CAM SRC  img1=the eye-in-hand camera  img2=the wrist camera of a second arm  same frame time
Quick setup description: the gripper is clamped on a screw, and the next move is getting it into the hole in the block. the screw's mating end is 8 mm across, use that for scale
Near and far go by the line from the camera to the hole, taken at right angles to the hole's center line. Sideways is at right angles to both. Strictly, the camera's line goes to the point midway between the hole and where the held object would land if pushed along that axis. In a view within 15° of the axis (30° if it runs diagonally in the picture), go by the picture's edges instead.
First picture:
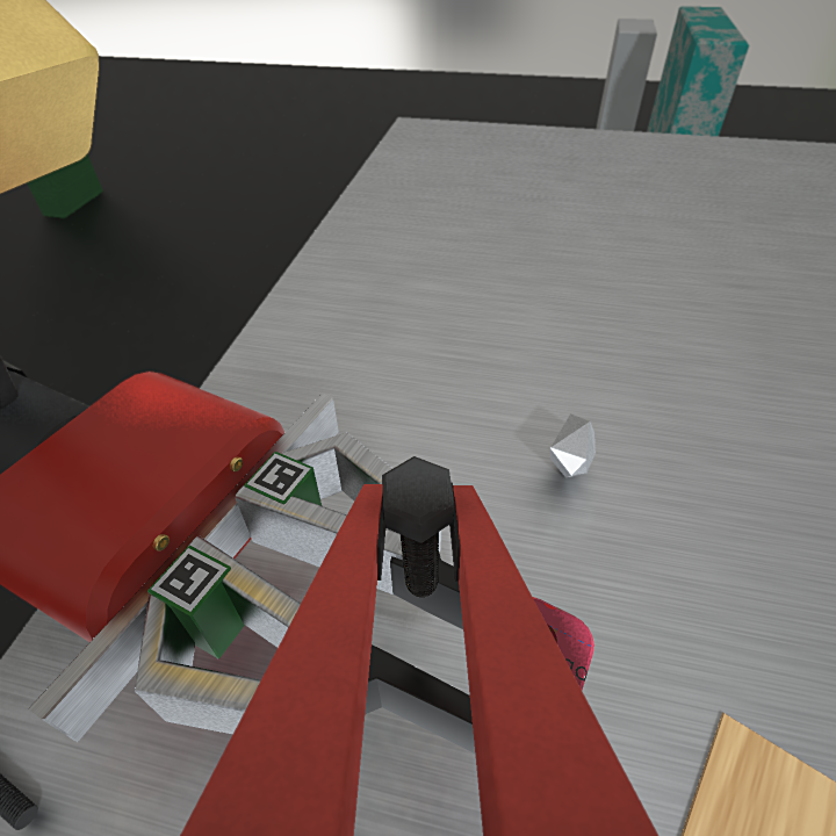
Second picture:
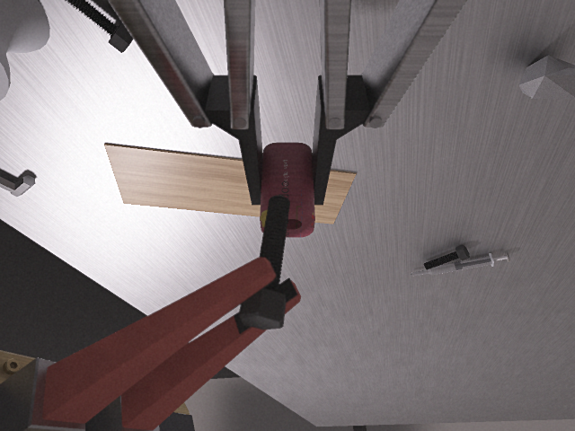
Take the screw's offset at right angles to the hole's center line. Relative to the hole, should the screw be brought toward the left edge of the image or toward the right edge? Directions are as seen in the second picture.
It should be brought toward the right edge.
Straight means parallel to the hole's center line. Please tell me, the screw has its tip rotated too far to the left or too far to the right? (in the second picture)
Too far to the right.
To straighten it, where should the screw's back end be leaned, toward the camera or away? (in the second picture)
It should be leaned away from the camera.
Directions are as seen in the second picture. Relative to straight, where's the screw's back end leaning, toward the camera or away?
It's leaning toward the camera.
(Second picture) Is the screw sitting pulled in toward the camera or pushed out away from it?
Pulled in toward the camera, 30.0 mm.
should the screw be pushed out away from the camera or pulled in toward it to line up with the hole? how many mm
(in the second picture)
pushed out away from the camera, 30.0 mm
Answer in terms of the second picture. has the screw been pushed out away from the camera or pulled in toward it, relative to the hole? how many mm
pulled in toward the camera, 30.0 mm
